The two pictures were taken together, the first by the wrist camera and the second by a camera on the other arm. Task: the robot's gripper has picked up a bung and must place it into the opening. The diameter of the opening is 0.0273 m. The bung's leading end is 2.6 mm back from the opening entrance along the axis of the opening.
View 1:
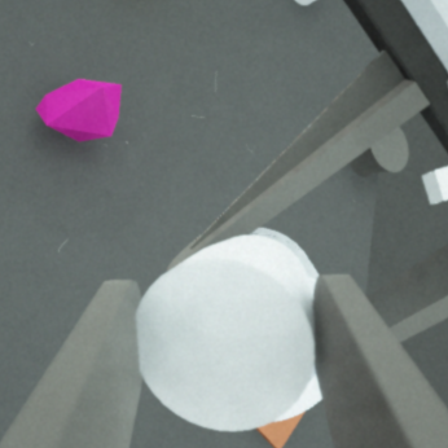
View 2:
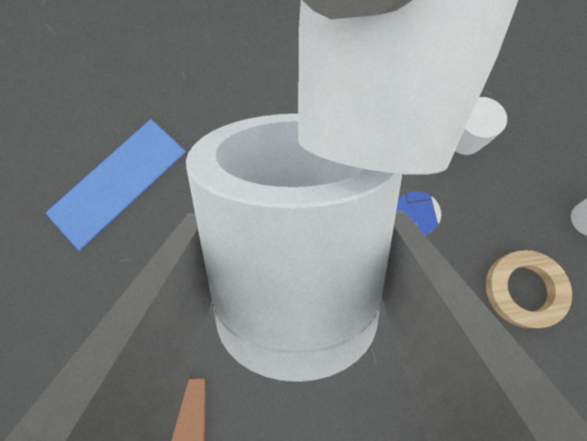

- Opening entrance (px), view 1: (260, 347)
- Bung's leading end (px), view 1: (252, 290)
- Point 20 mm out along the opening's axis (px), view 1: (268, 392)
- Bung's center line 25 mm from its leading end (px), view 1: (226, 336)
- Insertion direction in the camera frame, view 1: [0.01, -0.29, 0.96]
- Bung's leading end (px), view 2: (371, 150)
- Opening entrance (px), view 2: (294, 148)
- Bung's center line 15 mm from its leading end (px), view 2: (393, 44)
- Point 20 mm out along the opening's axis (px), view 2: (292, 19)
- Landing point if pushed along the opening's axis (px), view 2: (369, 165)
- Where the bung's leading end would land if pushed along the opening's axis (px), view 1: (252, 286)

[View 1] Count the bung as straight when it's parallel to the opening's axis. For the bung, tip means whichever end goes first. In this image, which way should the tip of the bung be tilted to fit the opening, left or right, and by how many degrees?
Left, 12 degrees

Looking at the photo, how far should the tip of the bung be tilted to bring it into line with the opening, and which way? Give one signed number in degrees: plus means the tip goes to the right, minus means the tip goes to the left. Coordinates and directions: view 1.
-12°

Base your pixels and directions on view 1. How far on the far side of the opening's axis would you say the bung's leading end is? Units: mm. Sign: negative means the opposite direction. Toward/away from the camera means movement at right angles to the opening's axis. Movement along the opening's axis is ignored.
-14

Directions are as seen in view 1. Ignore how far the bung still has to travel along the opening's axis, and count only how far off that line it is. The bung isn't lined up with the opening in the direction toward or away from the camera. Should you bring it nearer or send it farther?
Farther

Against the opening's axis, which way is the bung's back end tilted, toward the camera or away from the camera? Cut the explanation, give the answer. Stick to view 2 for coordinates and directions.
Away

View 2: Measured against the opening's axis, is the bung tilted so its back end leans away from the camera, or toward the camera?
Away
